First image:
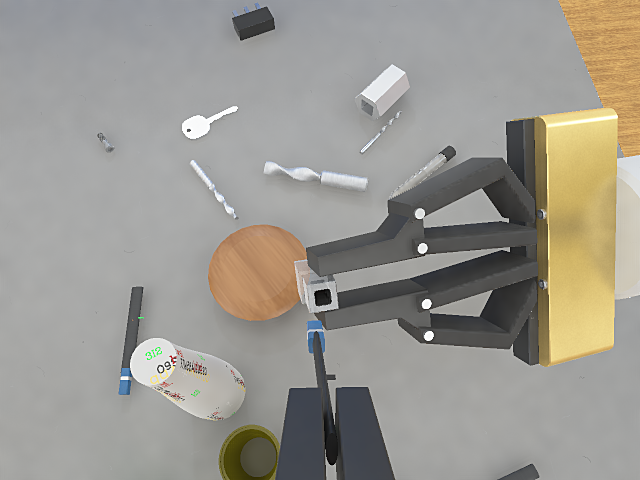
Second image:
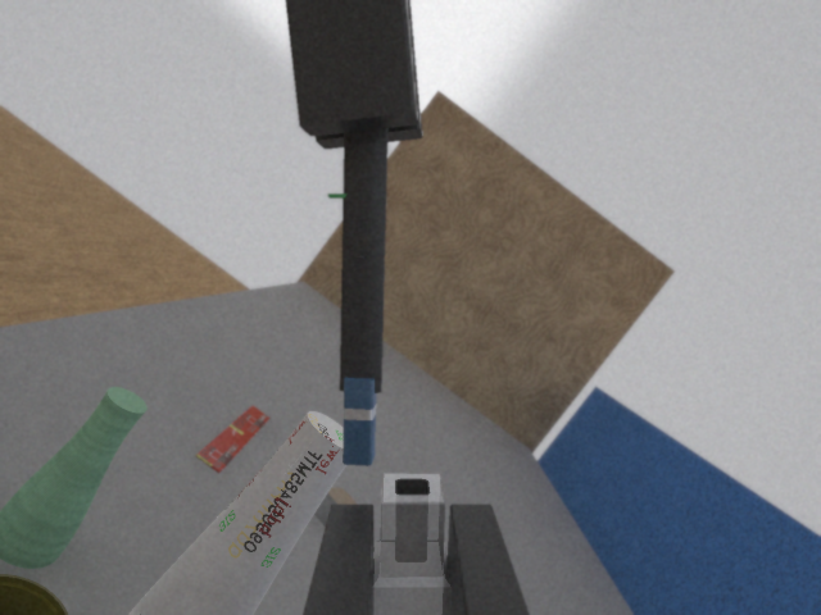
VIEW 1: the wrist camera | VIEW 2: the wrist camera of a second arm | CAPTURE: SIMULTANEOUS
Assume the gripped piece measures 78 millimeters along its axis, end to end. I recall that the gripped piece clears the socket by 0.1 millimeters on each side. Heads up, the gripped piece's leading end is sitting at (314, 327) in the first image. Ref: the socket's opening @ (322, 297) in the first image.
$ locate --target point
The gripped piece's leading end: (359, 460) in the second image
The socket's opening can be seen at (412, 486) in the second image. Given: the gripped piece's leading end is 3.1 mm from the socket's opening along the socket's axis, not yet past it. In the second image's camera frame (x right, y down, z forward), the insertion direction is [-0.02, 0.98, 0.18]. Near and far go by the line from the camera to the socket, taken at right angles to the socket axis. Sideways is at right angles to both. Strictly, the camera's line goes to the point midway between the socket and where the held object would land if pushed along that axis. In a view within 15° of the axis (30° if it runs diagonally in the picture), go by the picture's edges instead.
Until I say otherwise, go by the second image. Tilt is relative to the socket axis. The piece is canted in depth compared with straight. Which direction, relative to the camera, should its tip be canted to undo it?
Away from the camera

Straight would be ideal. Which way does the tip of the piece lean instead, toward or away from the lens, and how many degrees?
Toward the lens, 4°

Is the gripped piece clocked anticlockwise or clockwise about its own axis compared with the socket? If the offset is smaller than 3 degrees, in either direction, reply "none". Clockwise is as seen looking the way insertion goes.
Clockwise

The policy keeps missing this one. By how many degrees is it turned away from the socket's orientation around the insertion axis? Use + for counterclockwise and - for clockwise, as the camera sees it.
-6°

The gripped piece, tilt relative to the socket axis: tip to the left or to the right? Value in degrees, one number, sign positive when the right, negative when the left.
-1

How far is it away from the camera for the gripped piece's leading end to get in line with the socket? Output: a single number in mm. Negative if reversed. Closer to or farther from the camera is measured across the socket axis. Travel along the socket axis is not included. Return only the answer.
-5.5

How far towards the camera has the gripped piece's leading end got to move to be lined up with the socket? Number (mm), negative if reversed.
5.5

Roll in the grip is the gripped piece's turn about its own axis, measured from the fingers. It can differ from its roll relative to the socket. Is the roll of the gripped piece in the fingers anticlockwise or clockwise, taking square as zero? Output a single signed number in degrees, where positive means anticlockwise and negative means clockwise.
0

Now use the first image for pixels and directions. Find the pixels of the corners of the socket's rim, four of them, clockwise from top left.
(314, 291), (329, 289), (331, 303), (316, 306)

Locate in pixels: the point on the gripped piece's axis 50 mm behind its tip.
(323, 390)

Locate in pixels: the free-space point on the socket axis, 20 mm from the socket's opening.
(331, 314)

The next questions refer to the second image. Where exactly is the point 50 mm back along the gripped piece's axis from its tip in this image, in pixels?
(364, 215)

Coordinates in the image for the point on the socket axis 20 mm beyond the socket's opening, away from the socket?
(414, 390)

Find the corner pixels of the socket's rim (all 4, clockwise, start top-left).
(396, 479), (427, 479), (429, 494), (396, 494)

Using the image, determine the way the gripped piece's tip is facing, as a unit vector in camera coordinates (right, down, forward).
[-0.03, 0.99, 0.11]

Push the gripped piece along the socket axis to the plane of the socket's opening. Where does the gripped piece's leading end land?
(359, 474)

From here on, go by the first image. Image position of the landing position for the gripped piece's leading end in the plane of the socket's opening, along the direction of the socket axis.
(313, 324)
